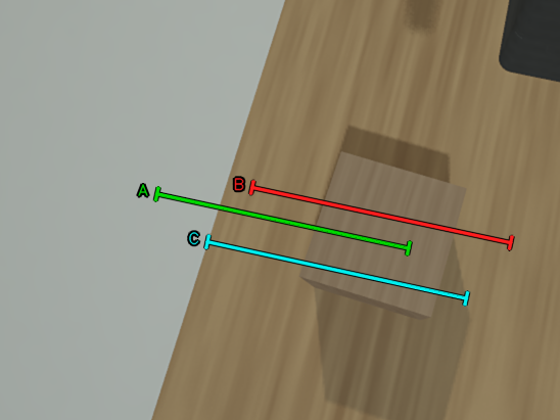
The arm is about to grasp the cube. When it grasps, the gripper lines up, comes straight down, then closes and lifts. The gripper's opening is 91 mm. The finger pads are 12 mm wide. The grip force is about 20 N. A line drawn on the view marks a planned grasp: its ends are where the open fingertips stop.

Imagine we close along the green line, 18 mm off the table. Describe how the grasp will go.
A finger hits the cube on the way in.
